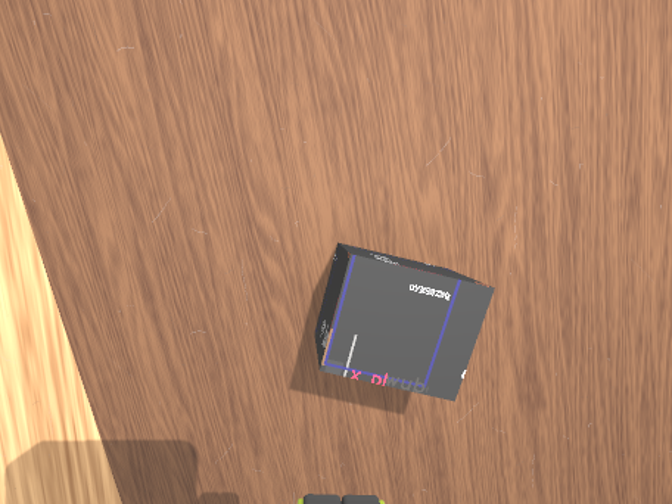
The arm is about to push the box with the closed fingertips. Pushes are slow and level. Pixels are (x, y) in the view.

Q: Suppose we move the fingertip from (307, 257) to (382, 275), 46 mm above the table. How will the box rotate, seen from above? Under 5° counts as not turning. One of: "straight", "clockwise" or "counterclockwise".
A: clockwise
